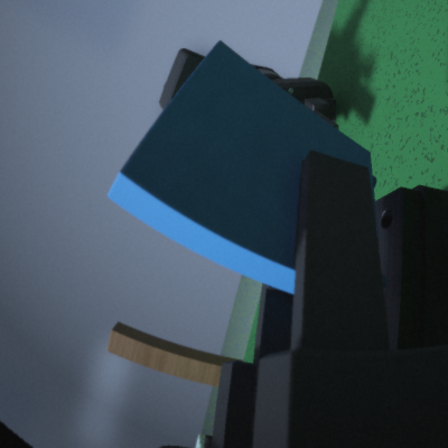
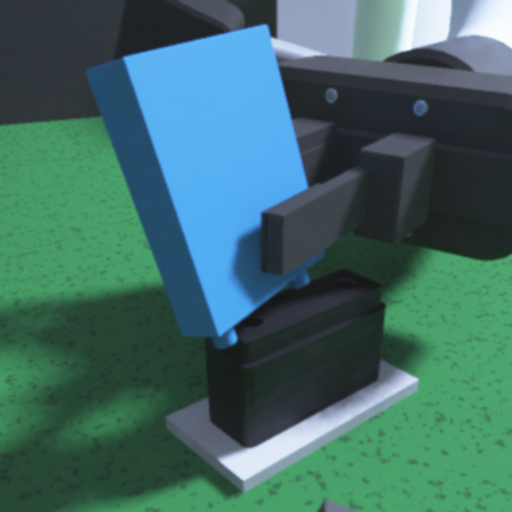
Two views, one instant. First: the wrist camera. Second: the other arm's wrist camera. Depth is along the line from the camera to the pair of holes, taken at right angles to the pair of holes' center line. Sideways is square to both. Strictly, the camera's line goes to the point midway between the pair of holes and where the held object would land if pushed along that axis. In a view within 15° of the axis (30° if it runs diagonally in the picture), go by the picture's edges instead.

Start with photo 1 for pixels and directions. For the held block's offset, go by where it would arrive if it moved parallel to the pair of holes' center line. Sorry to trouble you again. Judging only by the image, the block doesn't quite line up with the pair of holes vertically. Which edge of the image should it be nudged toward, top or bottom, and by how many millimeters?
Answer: Bottom, 15.1 mm

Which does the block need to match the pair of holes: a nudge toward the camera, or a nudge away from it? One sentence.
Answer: It needs a nudge toward the camera.

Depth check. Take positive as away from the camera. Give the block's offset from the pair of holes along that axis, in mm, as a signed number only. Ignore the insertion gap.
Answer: +6.0

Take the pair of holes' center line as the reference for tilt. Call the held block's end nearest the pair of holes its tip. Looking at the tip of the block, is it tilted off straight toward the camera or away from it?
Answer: Away

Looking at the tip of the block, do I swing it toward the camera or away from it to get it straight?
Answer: Toward

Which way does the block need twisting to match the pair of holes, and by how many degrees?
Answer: Clockwise, 16°

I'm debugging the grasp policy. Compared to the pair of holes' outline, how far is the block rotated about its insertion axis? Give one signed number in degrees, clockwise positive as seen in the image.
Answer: -16°

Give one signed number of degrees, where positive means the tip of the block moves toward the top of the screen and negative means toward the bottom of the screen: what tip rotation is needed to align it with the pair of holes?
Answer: 11

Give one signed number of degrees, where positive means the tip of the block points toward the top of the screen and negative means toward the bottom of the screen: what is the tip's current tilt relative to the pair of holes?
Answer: -11

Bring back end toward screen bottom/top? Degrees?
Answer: Toward screen bottom, 11°
